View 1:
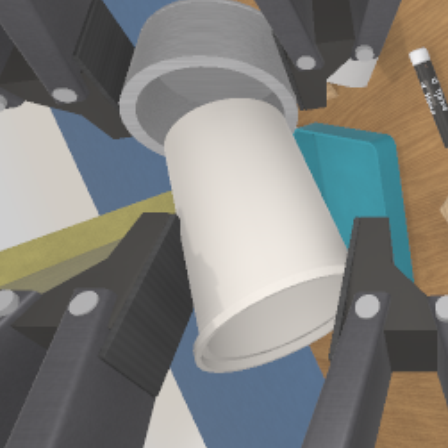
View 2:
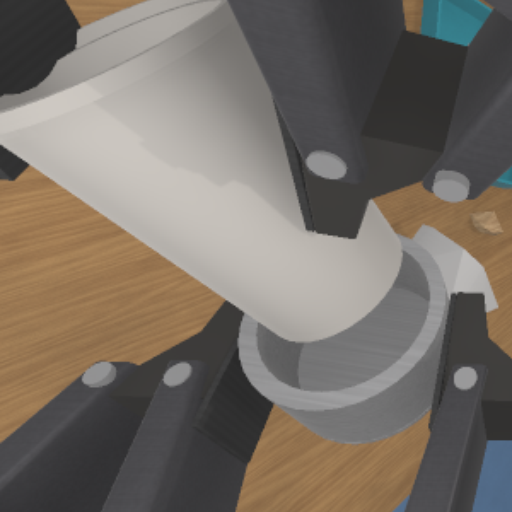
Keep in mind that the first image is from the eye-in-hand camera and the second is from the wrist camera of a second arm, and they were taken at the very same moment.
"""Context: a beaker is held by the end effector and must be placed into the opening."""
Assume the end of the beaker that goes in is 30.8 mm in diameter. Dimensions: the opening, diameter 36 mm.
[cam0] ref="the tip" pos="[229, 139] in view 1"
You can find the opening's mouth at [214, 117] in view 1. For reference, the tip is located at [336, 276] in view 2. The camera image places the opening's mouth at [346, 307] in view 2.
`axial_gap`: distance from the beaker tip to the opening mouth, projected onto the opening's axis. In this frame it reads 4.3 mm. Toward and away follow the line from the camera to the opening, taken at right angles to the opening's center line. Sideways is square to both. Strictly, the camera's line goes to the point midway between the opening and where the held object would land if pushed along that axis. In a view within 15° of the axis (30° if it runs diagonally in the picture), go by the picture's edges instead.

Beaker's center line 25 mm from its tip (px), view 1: [253, 211]
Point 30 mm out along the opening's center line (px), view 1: [203, 210]
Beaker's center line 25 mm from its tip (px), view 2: [258, 197]
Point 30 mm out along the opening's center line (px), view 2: [291, 222]
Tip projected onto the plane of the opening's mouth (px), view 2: [342, 286]
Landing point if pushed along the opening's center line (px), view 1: [230, 128]

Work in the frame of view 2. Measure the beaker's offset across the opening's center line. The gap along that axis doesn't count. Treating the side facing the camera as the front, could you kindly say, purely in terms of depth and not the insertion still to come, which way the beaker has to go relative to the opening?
Toward the front

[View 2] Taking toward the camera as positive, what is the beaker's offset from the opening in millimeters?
-5.5 mm

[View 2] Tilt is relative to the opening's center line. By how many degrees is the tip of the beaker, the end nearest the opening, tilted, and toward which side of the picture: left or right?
9° to the right

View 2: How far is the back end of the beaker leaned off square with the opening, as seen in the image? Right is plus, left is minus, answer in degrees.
-9°

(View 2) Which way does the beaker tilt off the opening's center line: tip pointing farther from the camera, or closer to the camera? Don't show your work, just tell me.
Closer

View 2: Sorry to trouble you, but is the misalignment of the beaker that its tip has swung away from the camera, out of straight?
No

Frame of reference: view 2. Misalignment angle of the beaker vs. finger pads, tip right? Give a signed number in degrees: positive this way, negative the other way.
30
